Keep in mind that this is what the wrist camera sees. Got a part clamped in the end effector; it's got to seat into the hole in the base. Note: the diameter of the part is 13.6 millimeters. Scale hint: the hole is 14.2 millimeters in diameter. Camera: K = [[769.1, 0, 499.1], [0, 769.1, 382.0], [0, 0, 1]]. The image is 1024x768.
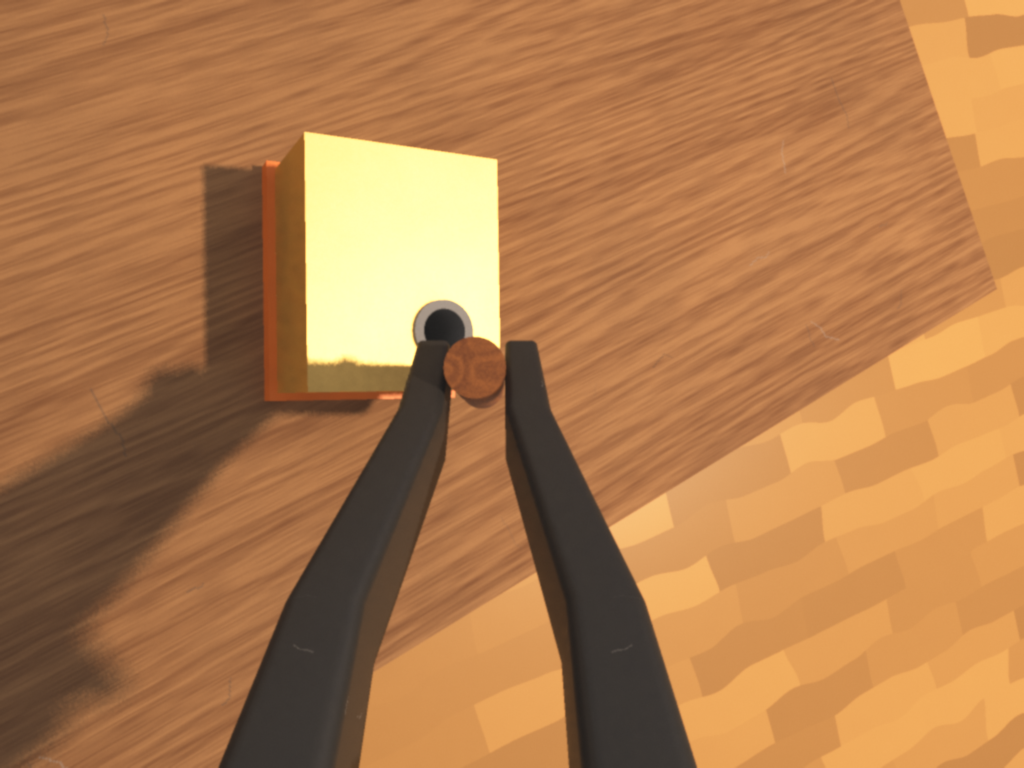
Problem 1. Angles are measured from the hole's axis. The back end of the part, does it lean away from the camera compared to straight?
No
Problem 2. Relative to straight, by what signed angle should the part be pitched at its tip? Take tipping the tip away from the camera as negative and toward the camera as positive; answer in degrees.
+27°
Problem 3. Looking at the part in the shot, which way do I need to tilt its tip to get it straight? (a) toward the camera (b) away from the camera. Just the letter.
a
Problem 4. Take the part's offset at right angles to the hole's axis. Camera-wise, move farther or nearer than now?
Nearer
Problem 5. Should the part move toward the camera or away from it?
toward
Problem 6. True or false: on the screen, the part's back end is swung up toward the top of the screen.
True
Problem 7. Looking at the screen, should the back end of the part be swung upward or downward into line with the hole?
downward
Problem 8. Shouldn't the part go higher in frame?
Yes
